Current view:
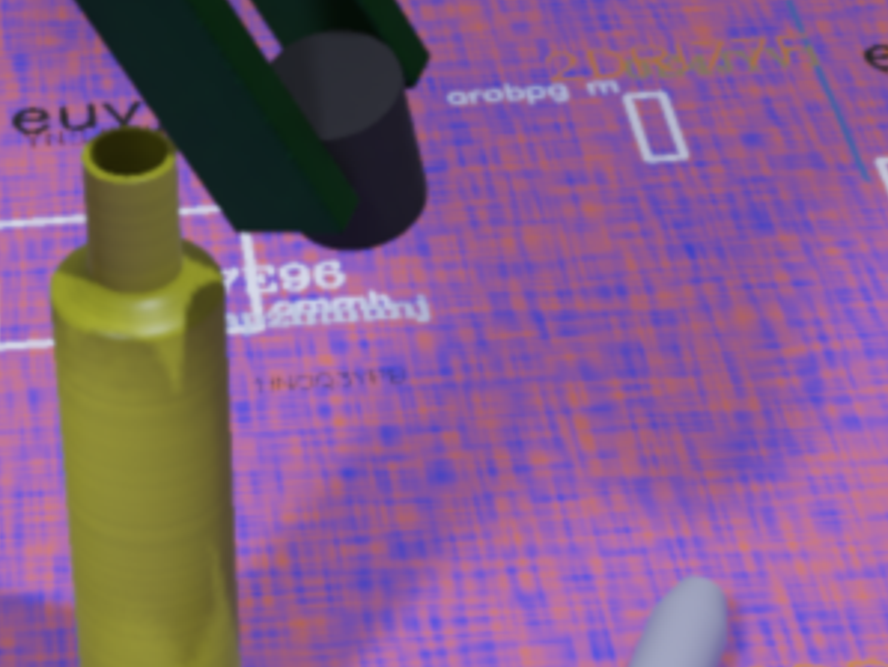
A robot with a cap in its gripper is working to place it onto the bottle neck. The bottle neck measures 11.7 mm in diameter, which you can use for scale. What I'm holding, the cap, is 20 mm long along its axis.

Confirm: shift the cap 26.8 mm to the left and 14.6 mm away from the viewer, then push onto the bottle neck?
Not yet. Swing the cap's top 10° to the right and 12° away from the viewer, pivoting on its lower end. Then make that move, and slide it straight on.

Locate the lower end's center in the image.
[358, 198]

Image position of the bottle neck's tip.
[128, 152]

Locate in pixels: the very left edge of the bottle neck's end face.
[80, 154]

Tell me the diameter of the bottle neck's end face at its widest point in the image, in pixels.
96

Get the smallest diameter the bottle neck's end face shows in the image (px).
57

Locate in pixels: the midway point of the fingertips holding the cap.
[338, 150]

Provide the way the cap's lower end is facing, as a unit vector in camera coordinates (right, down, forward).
[0.27, 0.69, 0.68]

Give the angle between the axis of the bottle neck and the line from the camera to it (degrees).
53

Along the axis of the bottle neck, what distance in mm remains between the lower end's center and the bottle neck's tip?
3.2 mm

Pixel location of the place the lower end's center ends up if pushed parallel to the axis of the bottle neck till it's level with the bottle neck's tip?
[358, 220]
